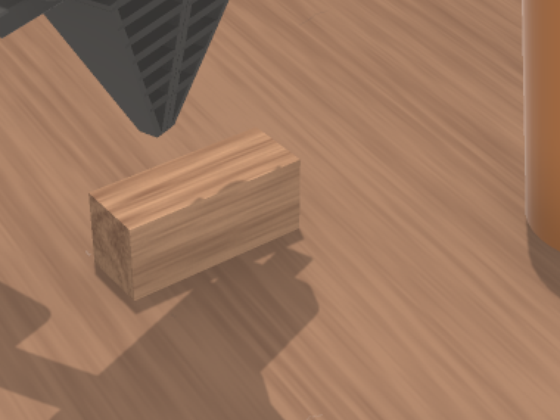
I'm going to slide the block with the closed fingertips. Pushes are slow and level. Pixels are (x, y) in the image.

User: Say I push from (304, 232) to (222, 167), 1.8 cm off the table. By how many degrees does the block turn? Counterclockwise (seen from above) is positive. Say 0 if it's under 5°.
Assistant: 41
